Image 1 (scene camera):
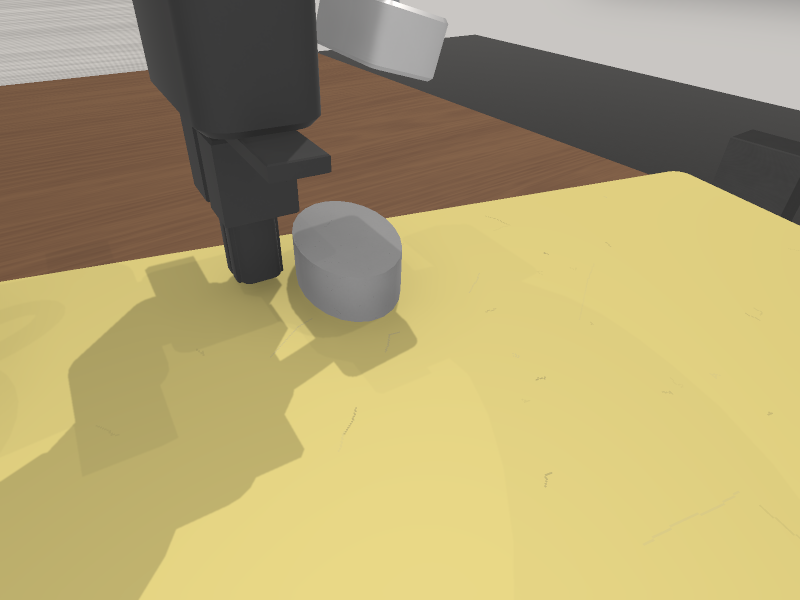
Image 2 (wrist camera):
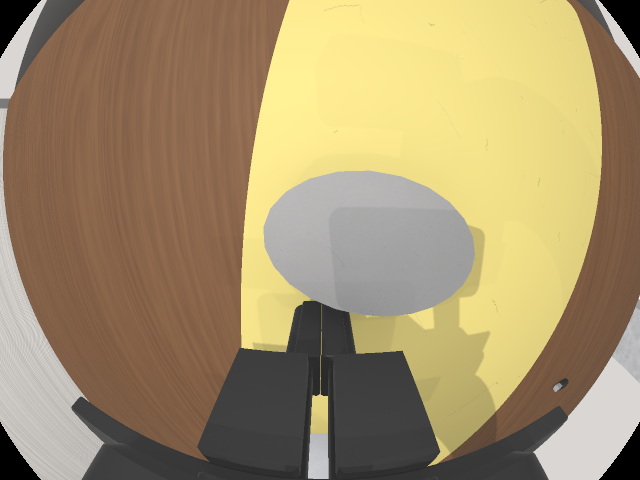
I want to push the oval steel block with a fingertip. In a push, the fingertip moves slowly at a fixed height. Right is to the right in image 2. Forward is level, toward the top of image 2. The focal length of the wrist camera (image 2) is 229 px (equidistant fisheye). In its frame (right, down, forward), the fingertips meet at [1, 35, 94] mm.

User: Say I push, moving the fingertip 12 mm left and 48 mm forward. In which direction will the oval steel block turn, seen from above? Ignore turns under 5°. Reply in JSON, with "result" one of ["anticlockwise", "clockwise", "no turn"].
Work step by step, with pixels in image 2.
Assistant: The push goes from [321, 321] to [287, 207].
In image 2, it goes mostly up.
The center of mass is at [374, 241]. Projected to the push's height, it's at [371, 237].
The push's line passes left of the center of mass.
Pushing up, left of the center of mass, turns it clockwise.
Answer: {"result": "clockwise"}

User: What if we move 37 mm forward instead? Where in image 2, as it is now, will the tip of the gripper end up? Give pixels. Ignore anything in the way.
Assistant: [321, 237]
